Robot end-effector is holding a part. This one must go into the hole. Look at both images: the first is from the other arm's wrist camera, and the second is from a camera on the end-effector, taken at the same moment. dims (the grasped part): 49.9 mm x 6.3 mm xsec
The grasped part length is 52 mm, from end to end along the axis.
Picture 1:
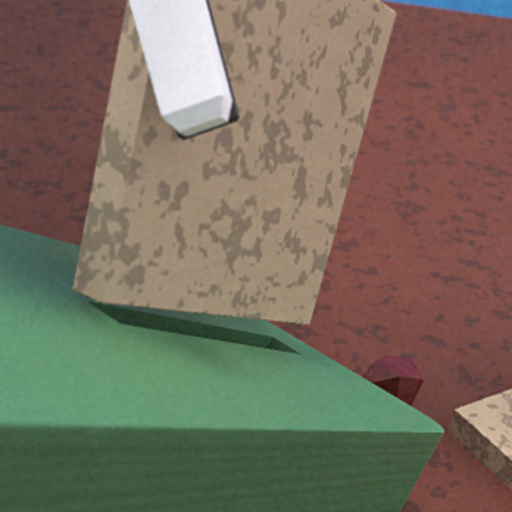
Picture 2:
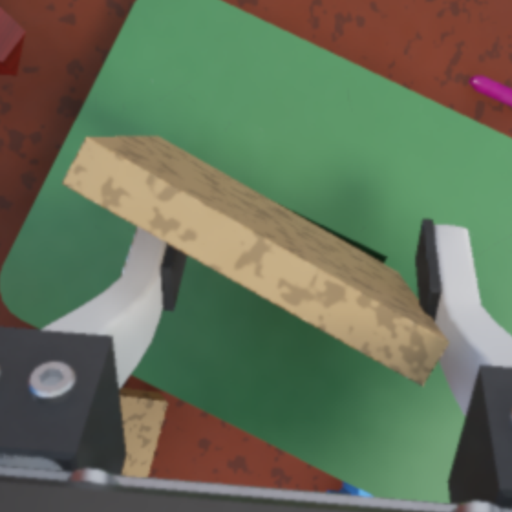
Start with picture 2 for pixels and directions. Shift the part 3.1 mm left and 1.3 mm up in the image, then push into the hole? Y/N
No. Tilt the part's tail end 10° up in the image, pivoting on its leading end. Turn it 4° counterclockwise, as seen from its tail end. Then make that move, and push it straight in.
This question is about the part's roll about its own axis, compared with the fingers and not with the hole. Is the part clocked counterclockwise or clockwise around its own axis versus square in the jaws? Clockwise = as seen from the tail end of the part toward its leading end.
clockwise
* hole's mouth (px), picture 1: [208, 331]
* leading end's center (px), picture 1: [206, 310]
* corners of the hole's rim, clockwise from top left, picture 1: [84, 300], [272, 336], [302, 354], [120, 323]
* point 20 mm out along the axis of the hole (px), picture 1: [259, 215]
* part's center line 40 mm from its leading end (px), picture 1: [270, 40]
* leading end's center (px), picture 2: [270, 219]
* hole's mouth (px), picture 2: [254, 214]
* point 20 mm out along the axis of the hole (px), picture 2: [248, 204]
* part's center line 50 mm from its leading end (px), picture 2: [257, 261]
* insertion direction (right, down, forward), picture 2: [0.03, 0.05, 1.00]
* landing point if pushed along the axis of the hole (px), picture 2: [271, 221]
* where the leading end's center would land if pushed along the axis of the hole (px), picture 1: [197, 329]
